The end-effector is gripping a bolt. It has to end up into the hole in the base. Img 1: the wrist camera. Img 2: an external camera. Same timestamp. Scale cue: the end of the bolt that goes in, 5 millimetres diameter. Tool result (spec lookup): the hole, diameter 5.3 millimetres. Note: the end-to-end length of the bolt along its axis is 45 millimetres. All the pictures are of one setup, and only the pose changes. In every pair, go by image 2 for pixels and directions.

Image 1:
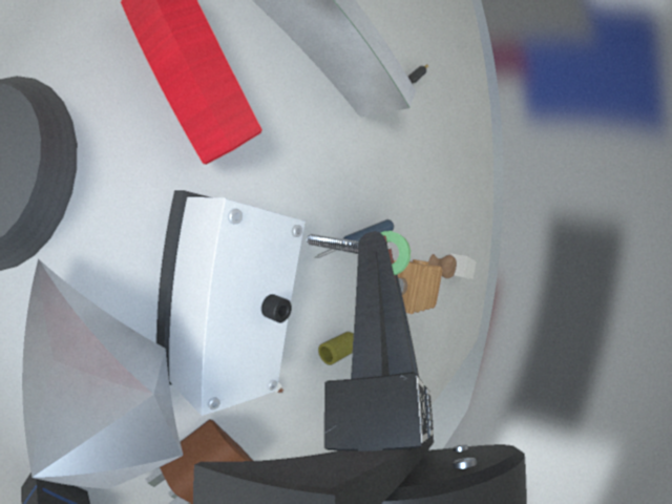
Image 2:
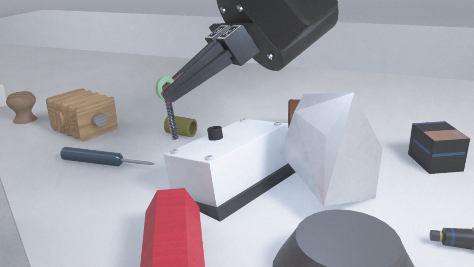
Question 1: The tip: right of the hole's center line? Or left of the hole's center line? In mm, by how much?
28.8 mm left
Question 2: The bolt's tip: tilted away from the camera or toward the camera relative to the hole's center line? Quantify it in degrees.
1° toward
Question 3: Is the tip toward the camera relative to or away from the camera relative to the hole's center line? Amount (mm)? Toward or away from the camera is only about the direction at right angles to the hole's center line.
15.0 mm toward
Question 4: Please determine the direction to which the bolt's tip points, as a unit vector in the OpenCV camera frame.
[0.15, 0.95, 0.27]

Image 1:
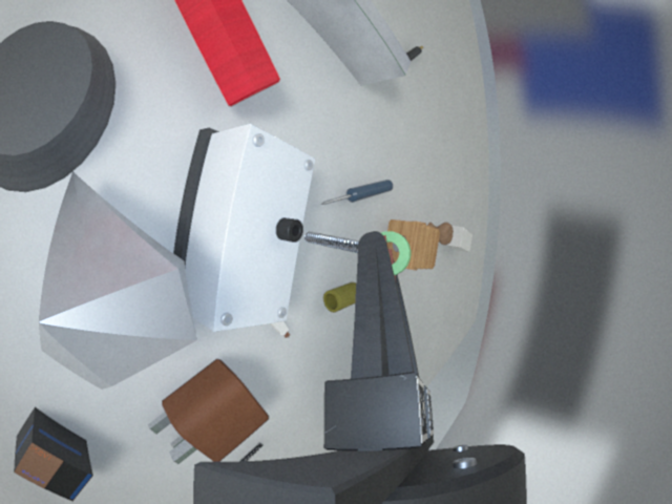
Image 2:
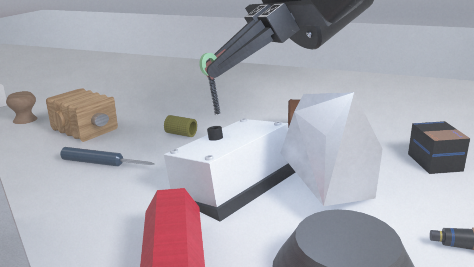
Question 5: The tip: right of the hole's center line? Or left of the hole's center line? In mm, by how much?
4.0 mm right
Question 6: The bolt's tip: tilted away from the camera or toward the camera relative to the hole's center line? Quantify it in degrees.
3° toward
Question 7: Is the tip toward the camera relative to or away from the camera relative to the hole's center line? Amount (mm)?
1.7 mm toward
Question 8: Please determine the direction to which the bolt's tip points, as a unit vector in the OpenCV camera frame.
[0.16, 0.96, 0.23]

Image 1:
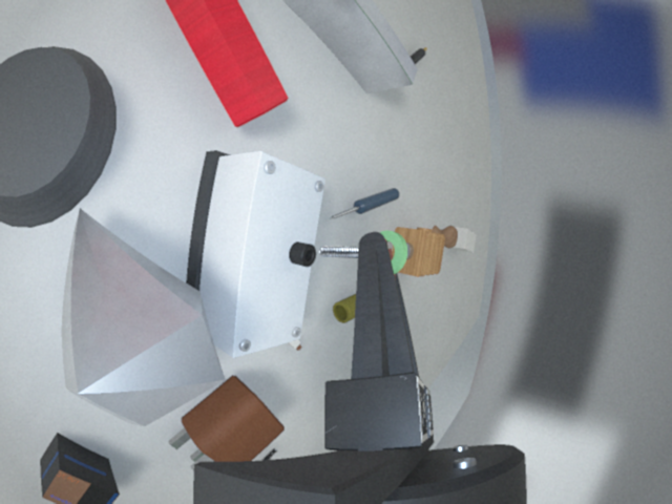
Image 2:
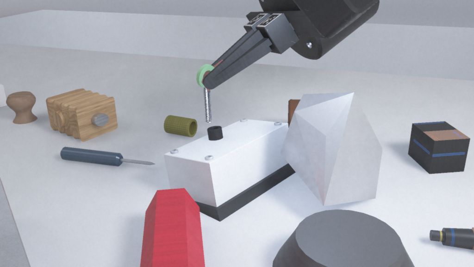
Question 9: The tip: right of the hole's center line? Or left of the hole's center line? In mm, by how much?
3.4 mm left
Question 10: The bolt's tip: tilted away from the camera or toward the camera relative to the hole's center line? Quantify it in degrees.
17° away
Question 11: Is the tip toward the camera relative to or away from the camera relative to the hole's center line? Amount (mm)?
0.9 mm toward
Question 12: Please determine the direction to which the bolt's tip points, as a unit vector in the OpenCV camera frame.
[0.02, 0.84, 0.54]

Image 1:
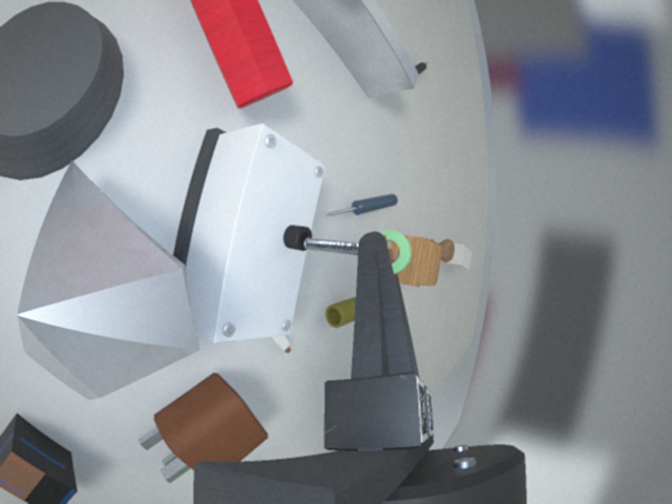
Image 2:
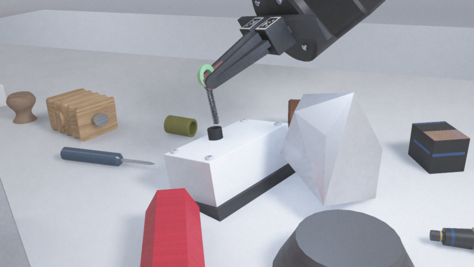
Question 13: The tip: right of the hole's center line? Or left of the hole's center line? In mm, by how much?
2.2 mm right
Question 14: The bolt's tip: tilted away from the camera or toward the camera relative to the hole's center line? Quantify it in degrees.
1° away
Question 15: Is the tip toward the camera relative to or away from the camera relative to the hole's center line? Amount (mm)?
0.6 mm away
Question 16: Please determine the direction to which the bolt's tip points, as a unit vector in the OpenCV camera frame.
[0.19, 0.93, 0.31]

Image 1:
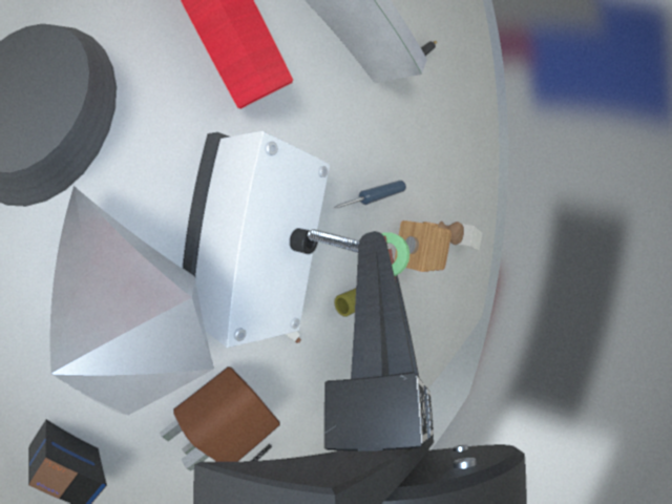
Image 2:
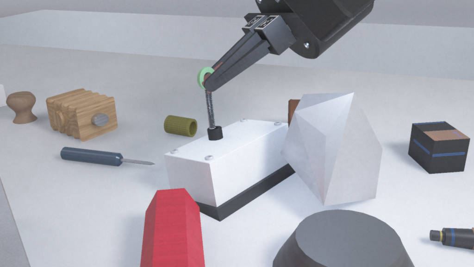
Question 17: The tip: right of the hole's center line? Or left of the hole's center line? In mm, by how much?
1.5 mm left
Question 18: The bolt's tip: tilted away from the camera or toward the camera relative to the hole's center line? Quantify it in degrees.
1° toward
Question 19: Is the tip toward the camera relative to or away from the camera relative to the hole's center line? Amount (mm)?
4.1 mm toward
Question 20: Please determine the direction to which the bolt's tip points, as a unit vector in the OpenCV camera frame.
[0.09, 0.96, 0.27]
